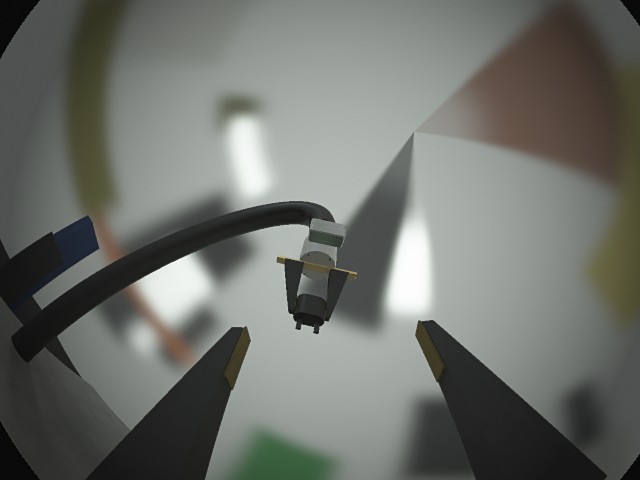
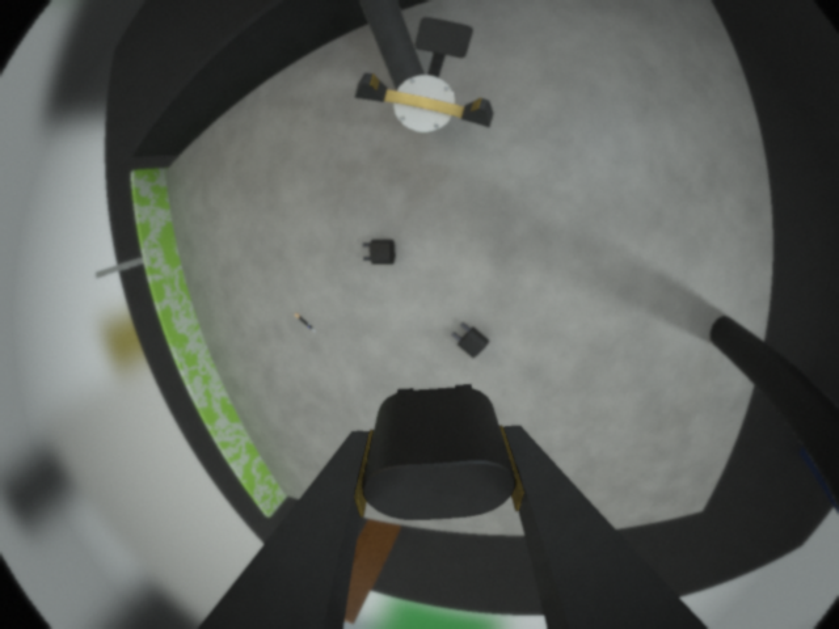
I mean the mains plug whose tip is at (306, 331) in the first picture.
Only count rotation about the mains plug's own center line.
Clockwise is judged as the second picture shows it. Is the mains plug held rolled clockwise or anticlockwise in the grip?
anticlockwise
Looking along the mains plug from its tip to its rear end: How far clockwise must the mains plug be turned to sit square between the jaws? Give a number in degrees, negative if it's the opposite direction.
-3
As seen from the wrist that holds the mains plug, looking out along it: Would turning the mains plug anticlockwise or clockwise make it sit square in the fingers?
clockwise
